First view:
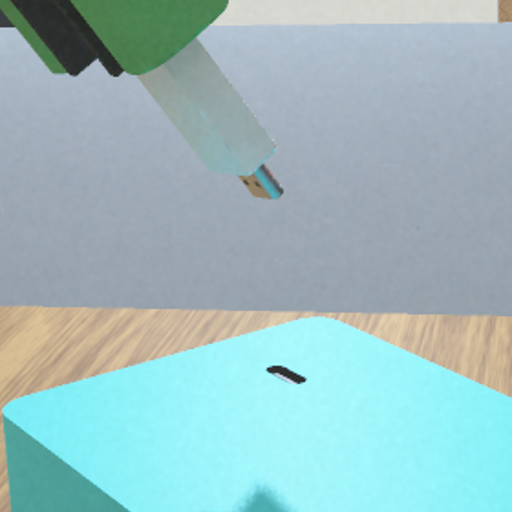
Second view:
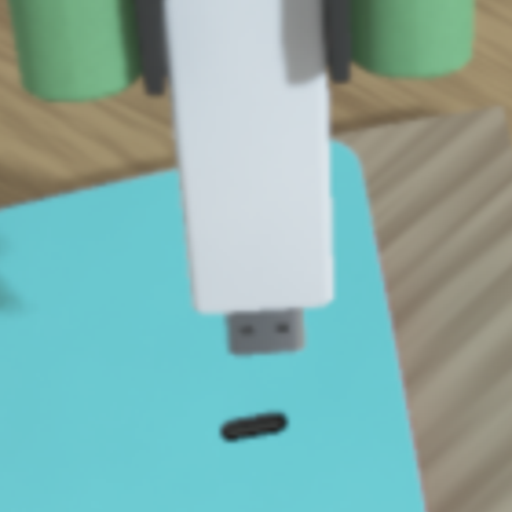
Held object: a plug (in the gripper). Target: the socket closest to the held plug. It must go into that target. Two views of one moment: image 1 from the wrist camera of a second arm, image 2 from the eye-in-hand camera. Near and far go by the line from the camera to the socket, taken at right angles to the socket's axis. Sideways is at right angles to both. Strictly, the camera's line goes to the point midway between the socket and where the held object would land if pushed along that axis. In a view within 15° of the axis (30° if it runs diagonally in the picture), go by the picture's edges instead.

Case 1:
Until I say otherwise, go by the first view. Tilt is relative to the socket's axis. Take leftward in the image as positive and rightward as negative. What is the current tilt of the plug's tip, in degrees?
-32°
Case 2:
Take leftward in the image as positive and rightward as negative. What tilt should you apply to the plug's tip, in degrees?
32°
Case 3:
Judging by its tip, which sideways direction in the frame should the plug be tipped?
Left
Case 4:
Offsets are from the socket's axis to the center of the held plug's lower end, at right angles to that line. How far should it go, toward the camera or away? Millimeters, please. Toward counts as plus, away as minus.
+6.2 mm
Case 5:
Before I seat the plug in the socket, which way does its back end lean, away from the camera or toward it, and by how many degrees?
Toward the camera, by 10 degrees.
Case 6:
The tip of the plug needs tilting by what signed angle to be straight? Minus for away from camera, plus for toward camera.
+10°
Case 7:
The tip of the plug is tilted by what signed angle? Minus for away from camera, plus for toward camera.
-10°
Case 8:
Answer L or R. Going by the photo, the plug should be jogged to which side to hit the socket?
R
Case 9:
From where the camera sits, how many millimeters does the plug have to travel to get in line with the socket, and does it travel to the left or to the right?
1.5 mm, to the right
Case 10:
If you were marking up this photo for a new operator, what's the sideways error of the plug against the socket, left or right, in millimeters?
Left, 1.5 mm
